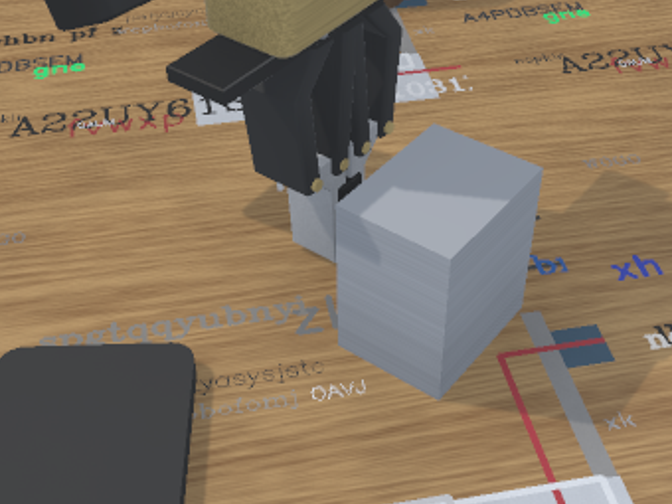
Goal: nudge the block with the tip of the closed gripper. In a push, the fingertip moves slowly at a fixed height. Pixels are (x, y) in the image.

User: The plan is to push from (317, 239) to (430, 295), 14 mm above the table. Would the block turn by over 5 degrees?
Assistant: No.

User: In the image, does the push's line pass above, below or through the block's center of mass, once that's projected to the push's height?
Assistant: Through it

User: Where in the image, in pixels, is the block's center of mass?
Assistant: (436, 260)

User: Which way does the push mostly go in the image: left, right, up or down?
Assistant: right
